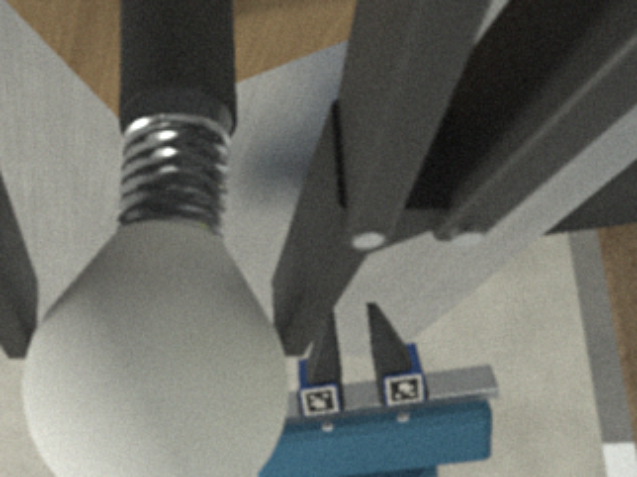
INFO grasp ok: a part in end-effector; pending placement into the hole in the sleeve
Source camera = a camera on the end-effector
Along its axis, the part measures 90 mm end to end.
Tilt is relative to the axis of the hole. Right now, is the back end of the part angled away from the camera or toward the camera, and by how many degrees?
Away from the camera, 8 degrees
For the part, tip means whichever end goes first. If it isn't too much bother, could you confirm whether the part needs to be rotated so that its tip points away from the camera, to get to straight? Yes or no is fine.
Yes
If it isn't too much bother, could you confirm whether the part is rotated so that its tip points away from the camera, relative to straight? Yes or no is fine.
No
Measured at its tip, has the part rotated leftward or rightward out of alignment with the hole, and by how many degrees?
Rightward, 6°
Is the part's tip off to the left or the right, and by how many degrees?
The right, 6°
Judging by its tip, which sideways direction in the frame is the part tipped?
Right
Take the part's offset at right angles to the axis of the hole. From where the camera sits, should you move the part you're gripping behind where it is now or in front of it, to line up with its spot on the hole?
Behind
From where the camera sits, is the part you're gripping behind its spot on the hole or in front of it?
In front
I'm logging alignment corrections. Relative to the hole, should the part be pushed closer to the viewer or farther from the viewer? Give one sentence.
It should be pushed farther from the viewer.
